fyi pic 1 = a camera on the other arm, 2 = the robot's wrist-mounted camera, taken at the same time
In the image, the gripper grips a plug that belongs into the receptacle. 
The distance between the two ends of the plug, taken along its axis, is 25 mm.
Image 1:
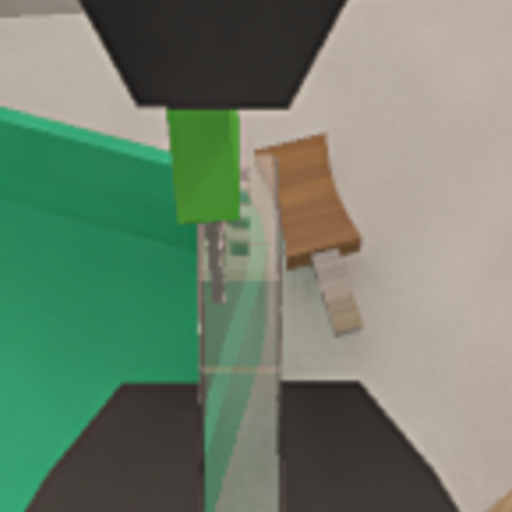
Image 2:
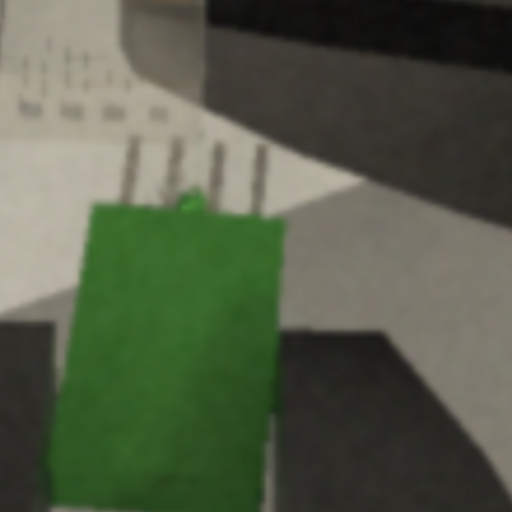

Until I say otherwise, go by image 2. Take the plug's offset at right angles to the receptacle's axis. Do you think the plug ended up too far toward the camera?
No
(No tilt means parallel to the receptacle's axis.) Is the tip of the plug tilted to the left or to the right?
The tip is tilted to the right.
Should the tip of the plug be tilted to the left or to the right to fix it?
The tip should be tilted to the left.
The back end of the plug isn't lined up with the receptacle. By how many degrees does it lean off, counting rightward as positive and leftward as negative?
-4°
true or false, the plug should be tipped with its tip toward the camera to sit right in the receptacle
false
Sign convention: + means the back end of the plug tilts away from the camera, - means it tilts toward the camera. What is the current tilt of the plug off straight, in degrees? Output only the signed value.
+4
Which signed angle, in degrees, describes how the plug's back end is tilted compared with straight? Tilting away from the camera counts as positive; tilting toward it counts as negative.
+4°
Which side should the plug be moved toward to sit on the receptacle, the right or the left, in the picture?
left
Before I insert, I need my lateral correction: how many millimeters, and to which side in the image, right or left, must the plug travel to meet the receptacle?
6.4 mm, left
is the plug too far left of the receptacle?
no
